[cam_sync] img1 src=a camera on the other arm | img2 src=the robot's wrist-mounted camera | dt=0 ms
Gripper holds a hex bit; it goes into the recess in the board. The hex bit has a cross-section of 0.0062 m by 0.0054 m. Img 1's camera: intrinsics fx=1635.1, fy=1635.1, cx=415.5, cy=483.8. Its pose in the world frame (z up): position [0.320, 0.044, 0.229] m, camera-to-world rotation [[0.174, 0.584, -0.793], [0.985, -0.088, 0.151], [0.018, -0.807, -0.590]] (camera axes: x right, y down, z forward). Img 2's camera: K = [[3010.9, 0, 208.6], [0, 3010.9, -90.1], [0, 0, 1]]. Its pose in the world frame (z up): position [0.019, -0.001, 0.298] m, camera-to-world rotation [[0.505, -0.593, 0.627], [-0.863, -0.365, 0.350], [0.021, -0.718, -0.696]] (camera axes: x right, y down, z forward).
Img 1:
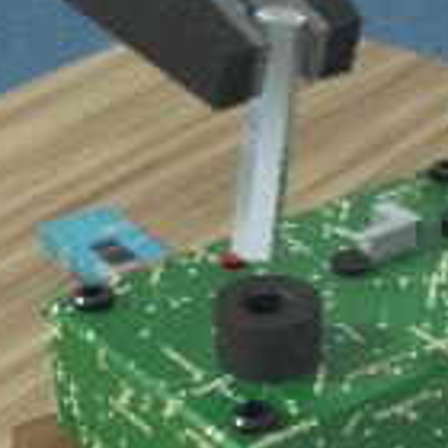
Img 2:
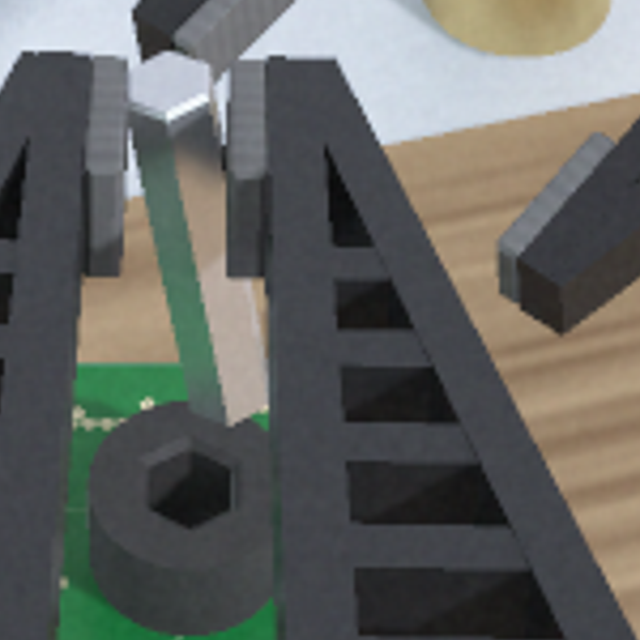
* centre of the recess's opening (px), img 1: (266, 301)
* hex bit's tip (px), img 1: (254, 254)
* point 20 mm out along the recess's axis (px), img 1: (261, 163)
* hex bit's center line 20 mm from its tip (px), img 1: (271, 106)
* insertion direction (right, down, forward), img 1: [-0.02, 0.81, 0.59]
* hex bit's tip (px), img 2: (230, 394)
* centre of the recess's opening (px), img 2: (189, 483)
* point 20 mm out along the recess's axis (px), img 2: (194, 308)
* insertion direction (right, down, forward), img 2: [-0.02, 0.72, 0.70]
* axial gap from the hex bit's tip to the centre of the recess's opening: 8.5 mm
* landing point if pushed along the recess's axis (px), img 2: (227, 465)
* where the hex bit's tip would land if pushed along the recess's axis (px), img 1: (257, 311)
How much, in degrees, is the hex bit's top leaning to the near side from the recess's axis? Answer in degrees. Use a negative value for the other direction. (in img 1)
-4
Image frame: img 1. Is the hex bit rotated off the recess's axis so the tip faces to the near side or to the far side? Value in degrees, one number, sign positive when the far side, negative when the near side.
-4
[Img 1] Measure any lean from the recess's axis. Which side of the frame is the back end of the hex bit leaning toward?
Right
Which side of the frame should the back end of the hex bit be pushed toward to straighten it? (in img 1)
Left
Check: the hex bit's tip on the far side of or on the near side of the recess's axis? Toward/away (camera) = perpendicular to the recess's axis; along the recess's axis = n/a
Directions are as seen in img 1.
near side
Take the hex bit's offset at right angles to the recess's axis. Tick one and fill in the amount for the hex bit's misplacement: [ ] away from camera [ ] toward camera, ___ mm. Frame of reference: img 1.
Toward camera, 2.8 mm
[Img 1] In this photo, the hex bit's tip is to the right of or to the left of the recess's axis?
left
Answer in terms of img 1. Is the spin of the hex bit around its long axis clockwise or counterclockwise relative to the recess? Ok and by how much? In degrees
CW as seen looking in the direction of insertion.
0 degrees
